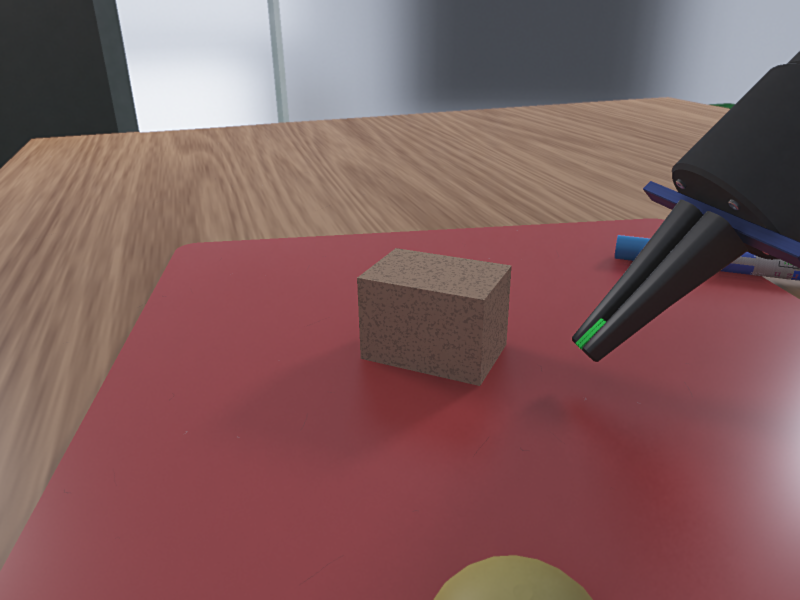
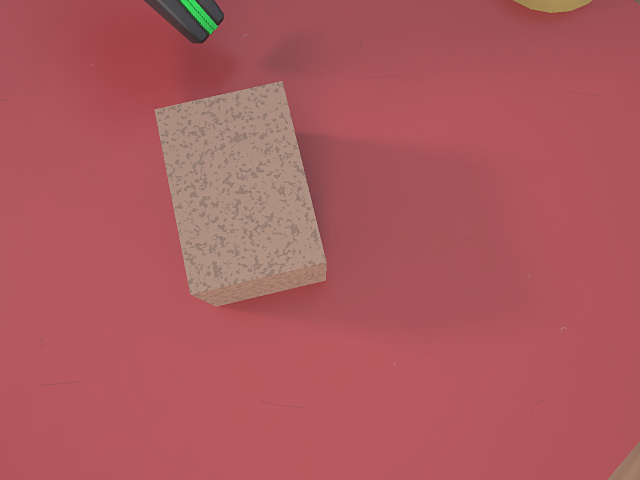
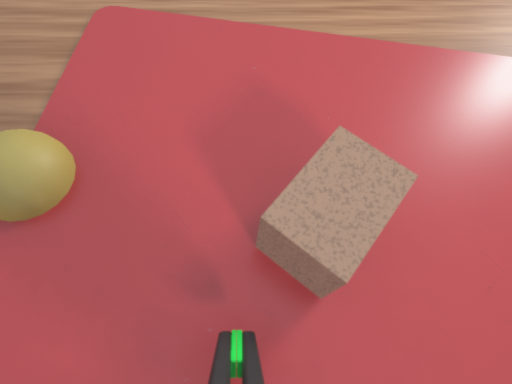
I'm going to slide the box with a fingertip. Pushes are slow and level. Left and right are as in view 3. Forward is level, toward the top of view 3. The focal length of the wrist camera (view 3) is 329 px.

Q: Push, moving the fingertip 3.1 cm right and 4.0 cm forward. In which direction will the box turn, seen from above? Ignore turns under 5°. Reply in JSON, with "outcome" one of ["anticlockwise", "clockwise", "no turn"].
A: {"outcome": "no turn"}
